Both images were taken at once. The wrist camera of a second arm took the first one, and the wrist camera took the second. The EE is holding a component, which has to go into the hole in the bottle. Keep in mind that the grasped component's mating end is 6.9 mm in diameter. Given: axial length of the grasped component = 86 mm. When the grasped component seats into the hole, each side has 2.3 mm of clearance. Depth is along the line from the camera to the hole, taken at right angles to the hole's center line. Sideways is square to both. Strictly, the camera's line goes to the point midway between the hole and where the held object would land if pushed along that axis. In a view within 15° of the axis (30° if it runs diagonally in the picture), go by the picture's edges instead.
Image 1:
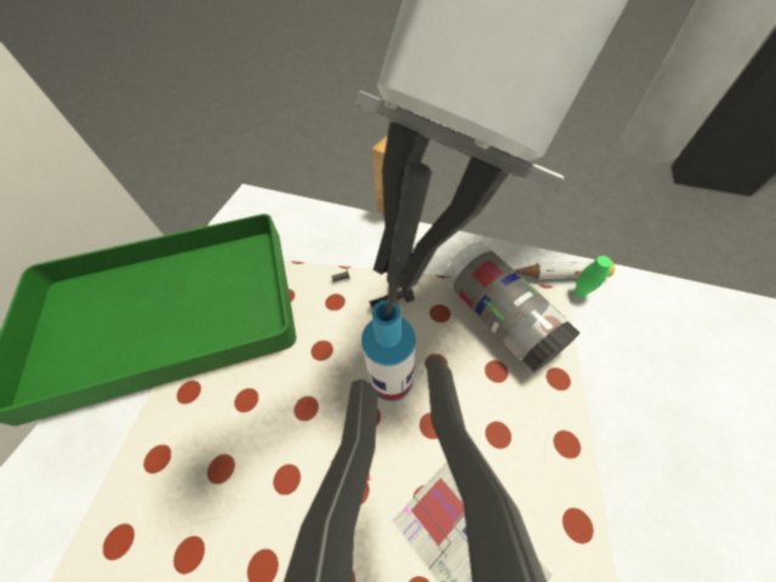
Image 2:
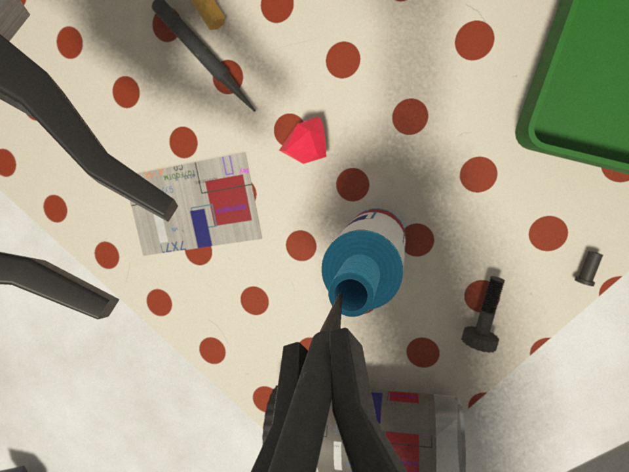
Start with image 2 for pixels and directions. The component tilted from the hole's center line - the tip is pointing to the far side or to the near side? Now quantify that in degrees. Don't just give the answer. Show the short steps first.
If it were straight, the component would be seen about 20° from end-on
It's seen about 31° from end-on
Its back end leans 31 - 20 = 11° to the far side, so its tip points to the near side
=> 11 degrees to the near side

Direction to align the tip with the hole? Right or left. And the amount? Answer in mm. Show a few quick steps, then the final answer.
Tip at (340, 294), hole at (350, 295)
Gap along the axis ≈ 2.6 mm
Pushed straight in, it lands at (341, 292)
Its miss has a component of 9.4 px left
Scale that way ≈ 2.91 px/mm
Offset = 9.4 / 2.91 = 3.2 mm
=> 3.2 mm right

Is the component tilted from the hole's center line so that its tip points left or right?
left
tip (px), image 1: (387, 315)
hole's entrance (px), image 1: (386, 312)
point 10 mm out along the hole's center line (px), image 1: (385, 302)
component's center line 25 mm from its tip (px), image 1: (394, 284)
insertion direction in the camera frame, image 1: [0.02, 0.56, 0.83]
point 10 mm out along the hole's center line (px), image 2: (346, 304)
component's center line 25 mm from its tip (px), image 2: (328, 338)
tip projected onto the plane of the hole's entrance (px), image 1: (387, 317)

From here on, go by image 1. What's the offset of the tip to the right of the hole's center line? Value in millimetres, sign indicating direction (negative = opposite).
0.6
